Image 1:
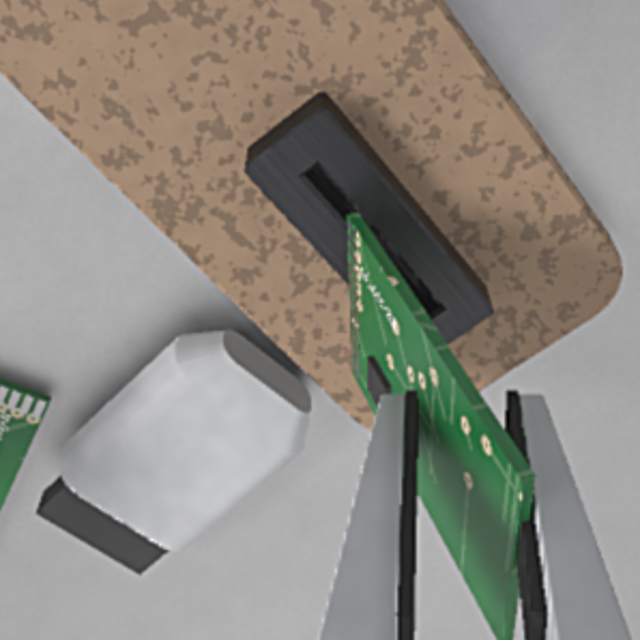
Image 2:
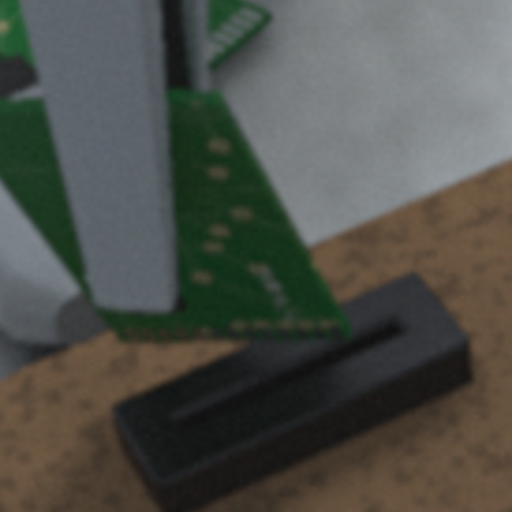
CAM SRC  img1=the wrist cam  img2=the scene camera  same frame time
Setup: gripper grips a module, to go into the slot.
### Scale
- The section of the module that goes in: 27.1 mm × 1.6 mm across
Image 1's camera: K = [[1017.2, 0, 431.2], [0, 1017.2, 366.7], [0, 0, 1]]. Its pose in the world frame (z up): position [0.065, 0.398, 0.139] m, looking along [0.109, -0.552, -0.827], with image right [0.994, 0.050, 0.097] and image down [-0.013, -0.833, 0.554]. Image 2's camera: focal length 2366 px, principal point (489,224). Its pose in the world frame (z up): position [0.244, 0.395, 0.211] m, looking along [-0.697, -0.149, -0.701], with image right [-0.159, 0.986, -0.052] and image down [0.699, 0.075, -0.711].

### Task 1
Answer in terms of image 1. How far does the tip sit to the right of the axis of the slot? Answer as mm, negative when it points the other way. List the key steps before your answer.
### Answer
Tip at (354,296), slot at (376,246)
Gap along the axis ≈ 1.8 mm
Pushed straight in, it lands at (353,290)
Its miss has a component of 26.0 px left
Scale that way ≈ 7.17 px/mm
Offset = 26.0 / 7.17 = 3.6 mm
Answer: -3.6
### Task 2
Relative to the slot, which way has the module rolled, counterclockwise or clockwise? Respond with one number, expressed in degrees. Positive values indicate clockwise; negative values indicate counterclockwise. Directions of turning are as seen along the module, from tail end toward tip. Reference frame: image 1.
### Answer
+36
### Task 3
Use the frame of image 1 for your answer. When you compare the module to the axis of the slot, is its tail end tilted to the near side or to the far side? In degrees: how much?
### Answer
Far side, 7°
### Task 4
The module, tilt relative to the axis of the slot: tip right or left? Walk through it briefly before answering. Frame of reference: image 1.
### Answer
Tip at (354,296)
30 mm back along its center line: (437,435)
If it were straight, that would be at (363,425)
The difference has a component of 73.6 px right
At about 8.52 px/mm, that's 73.6 / 8.52 = 8.6 mm
Its tail end leans asin(8.6 / 30) = 17° that way, so its tip points left
Answer: Left
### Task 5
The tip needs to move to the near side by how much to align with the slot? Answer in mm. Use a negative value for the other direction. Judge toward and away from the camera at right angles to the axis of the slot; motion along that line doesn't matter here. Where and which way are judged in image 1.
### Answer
+6.7
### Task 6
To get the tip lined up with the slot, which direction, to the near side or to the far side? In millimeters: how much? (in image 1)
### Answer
Near side, 6.7 mm
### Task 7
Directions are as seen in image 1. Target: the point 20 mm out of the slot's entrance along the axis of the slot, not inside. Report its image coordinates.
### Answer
(384,321)
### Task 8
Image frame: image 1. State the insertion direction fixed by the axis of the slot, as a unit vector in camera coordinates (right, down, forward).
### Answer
[-0.10, -0.55, 0.83]
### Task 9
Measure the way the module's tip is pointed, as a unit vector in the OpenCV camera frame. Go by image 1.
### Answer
[-0.38, -0.60, 0.70]
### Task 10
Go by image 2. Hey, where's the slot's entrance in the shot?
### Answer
(291,371)
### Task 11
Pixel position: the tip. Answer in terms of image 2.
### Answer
(236,336)
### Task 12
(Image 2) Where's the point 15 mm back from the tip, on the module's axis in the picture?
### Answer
(196,276)
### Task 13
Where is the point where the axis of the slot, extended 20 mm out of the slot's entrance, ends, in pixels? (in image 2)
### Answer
(271,247)
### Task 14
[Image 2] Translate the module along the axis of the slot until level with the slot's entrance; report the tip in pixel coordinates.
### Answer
(238,347)
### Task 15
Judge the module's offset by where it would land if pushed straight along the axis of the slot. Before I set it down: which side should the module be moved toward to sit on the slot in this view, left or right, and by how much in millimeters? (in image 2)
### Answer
Right, 5.5 millimeters
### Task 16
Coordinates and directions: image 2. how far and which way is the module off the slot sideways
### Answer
5.5 mm left
